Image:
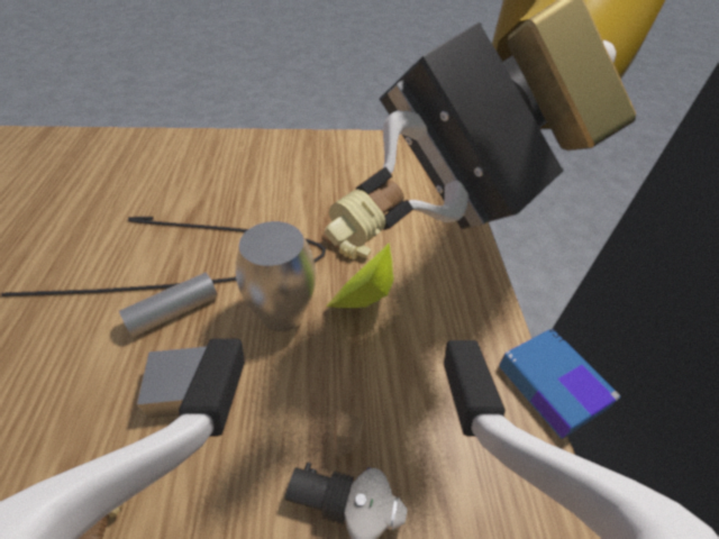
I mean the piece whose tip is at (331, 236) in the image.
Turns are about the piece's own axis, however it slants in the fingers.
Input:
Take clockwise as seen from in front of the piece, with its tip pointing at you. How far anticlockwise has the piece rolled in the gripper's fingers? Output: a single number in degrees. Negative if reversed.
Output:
10
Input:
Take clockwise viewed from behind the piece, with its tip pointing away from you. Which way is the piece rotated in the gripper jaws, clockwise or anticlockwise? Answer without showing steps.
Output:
clockwise
